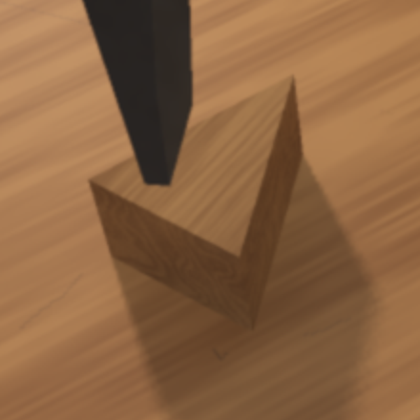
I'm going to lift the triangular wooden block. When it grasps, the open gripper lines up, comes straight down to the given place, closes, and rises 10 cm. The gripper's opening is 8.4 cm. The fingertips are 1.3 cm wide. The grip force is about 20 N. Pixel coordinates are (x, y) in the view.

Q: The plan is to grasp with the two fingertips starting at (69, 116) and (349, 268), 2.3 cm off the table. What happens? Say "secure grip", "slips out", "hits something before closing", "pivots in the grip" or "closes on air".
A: secure grip
